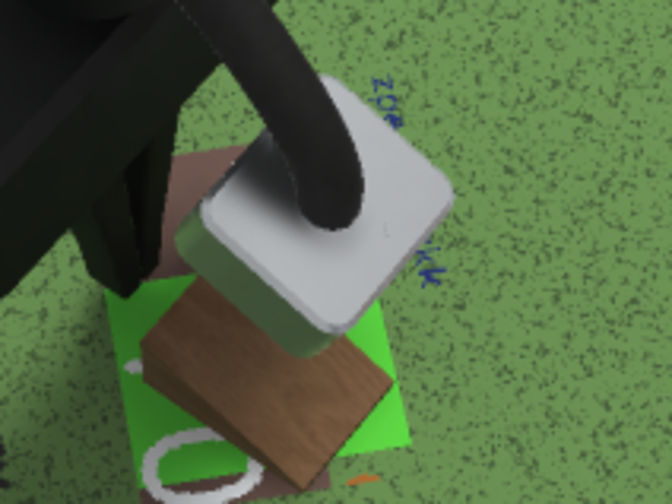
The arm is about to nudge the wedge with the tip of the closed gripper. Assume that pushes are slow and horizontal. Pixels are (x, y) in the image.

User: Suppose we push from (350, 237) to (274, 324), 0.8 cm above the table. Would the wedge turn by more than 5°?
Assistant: No
